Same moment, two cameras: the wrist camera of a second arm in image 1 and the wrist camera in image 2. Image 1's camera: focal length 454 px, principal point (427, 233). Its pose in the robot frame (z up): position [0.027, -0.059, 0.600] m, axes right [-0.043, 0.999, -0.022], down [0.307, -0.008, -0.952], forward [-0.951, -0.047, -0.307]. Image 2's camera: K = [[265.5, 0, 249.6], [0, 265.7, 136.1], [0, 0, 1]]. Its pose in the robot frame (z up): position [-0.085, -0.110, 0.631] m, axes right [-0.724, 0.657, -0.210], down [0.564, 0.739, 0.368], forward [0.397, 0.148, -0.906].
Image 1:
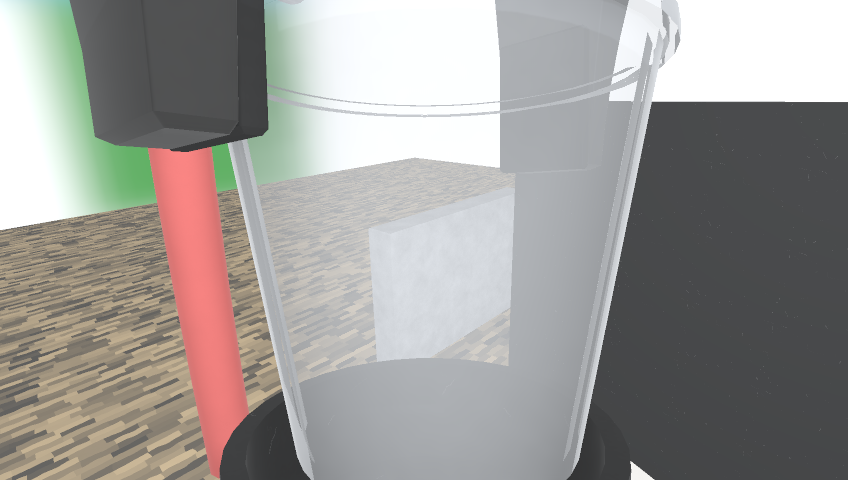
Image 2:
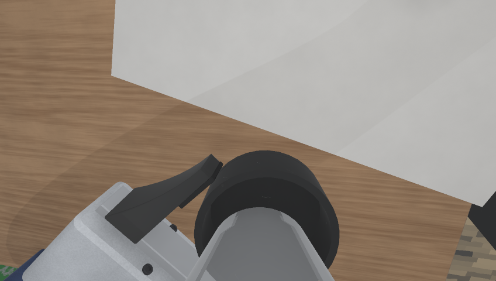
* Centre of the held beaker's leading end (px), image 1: (437, 425)
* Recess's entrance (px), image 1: (425, 422)
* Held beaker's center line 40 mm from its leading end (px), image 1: (434, 125)
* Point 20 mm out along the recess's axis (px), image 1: (424, 287)
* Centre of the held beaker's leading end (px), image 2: (259, 252)
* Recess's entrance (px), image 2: (266, 238)
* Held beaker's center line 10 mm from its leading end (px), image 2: (259, 271)
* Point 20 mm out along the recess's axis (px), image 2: (267, 277)
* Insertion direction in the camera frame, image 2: [0.03, -0.22, 0.97]
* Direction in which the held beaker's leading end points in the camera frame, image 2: [0.03, -0.22, 0.97]
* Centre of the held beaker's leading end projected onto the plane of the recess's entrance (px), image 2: (259, 248)
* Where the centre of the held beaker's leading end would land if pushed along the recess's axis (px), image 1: (437, 440)
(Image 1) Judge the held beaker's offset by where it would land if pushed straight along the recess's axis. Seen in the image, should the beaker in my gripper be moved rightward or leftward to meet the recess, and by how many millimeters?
Leftward, 1.6 mm
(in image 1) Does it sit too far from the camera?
No.
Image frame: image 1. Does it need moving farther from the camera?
Yes.
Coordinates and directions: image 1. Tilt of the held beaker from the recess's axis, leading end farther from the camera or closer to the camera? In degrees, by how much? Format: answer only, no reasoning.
0.0°
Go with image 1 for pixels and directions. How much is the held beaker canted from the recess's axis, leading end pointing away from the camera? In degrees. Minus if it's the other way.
0.0
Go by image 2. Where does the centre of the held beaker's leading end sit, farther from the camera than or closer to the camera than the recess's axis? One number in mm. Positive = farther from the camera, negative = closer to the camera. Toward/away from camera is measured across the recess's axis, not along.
+4.4
